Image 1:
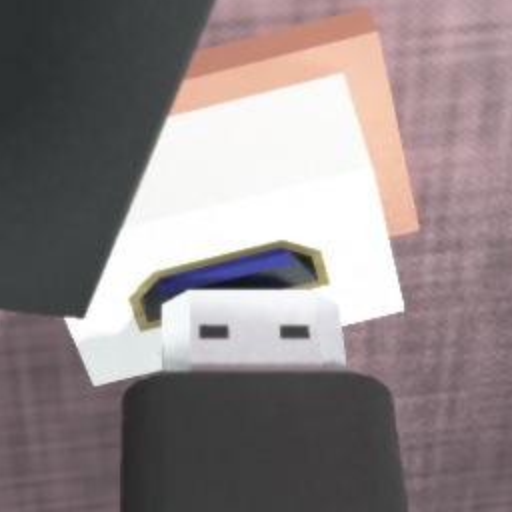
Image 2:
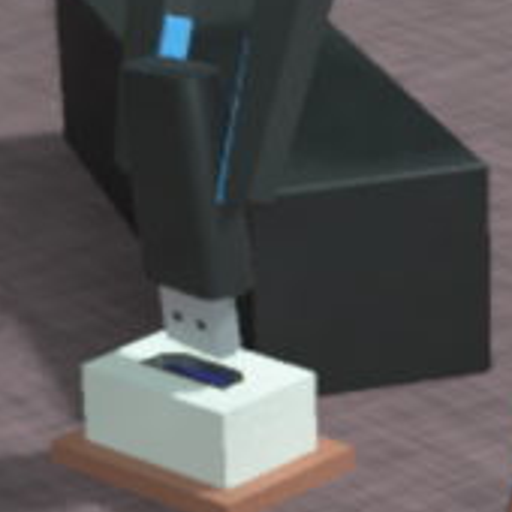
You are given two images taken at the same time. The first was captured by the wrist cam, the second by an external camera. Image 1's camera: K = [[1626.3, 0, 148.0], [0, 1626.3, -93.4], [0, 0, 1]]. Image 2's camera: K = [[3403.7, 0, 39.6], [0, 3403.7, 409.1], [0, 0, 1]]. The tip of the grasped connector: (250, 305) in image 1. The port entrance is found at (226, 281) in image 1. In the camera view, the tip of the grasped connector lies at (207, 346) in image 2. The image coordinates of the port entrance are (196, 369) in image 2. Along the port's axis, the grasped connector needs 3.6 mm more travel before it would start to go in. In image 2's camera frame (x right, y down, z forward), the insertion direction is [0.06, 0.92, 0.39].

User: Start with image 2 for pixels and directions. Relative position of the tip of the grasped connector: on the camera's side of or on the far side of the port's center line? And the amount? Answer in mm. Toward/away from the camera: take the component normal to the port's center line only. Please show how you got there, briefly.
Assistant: Image 2: tip at (207, 346), port at (196, 369)
Image 1: tip at (250, 305), port at (226, 281)
Let g be the gap along the axis, d the offset away from image 2's camera, and s the offset to the right in image 2
s ≈ 1.6 mm
In image 2 it looks 3.0 mm out along the axis: 0.92 g + 0.38 d = 3.0
In image 1 it looks 1.5 mm across the axis (right is positive): -0.77 d + 0.64 s = 1.5
Solving: g = 3.5 mm, d = -0.6 mm
Answer: Camera's side, 0.6 mm
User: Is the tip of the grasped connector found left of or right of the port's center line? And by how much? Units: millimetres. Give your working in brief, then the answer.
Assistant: Tip at (207, 346), port at (196, 369)
Gap along the axis ≈ 3.6 mm
Pushed straight in, it lands at (208, 370)
Its miss has a component of 11.6 px right
Scale that way ≈ 7.34 px/mm
Offset = 11.6 / 7.34 = 1.6 mm
Answer: Right, 1.6 mm
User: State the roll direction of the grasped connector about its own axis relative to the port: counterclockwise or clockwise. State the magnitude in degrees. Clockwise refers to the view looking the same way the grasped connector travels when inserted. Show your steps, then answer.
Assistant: Across its tip, its midline runs from (193, 350) to (221, 342)
Matched to the port, that would run from (195, 351) to (219, 341)
So it's rolled about 14° clockwise
Answer: Clockwise, 14 degrees
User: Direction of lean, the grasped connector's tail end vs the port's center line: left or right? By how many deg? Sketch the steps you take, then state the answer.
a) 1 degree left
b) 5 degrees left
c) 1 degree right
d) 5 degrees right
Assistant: Tip at (207, 346)
30 mm back along its center line: (179, 133)
If it were straight, that would be at (197, 136)
The difference has a component of 18.3 px left
At about 7.54 px/mm, that's 18.3 / 7.54 = 2.4 mm
Its tail end leans asin(2.4 / 30) = 5° that way, so its tip points right
Answer: b
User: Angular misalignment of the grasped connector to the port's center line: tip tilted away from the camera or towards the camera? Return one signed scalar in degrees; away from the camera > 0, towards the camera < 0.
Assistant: -4
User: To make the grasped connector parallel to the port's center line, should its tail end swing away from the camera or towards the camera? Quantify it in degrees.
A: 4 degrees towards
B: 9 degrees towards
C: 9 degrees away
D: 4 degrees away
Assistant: A
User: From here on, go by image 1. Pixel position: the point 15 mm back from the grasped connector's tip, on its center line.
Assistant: (260, 473)
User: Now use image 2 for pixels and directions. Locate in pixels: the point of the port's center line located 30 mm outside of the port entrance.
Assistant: (186, 160)
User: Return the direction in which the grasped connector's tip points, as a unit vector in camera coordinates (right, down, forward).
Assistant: [0.14, 0.94, 0.32]
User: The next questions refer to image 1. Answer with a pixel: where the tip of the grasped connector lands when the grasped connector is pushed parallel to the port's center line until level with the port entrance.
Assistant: (243, 271)
